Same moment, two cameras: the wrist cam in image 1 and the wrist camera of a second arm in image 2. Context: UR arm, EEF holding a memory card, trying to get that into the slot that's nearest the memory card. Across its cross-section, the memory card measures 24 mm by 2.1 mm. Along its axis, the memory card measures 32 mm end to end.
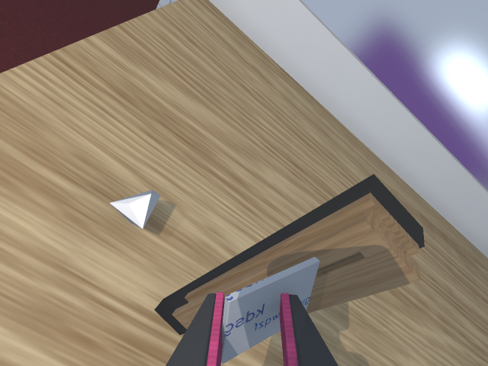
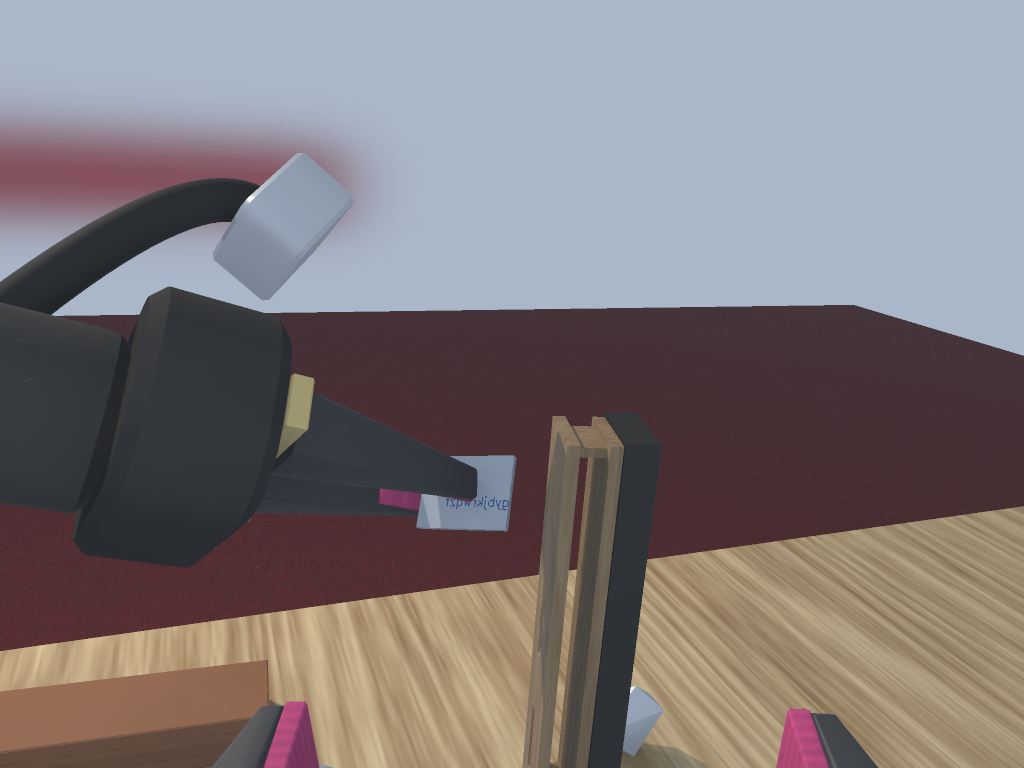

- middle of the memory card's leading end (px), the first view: [309, 287]
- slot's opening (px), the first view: [332, 268]
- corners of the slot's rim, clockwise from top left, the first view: [304, 275], [359, 253], [364, 259], [309, 280]
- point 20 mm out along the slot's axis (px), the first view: [319, 315]
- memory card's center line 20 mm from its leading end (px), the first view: [260, 313]
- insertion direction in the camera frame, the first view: [0.43, -0.47, 0.77]
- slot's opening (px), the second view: [552, 492]
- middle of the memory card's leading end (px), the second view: [511, 492]
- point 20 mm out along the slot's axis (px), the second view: [488, 492]
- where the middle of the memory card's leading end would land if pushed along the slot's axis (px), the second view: [549, 493]
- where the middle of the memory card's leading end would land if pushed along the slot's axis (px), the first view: [318, 261]
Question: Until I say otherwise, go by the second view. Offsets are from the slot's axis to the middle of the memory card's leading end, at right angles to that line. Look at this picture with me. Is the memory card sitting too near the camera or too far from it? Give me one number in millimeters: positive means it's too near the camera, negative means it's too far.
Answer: -5.0 mm
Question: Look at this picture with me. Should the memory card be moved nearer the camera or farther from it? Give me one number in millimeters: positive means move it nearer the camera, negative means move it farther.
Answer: +5.0 mm
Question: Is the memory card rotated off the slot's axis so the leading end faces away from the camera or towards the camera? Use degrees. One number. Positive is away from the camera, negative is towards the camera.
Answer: -32
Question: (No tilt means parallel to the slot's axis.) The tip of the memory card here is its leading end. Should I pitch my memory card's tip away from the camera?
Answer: Yes.
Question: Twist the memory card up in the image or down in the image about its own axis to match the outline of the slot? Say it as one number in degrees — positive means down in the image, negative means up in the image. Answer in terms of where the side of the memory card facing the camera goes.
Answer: 40
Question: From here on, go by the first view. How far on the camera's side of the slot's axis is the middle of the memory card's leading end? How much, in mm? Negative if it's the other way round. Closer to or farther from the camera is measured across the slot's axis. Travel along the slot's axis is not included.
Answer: 0.9
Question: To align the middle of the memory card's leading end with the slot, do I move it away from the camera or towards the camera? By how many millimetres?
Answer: 0.9 mm away
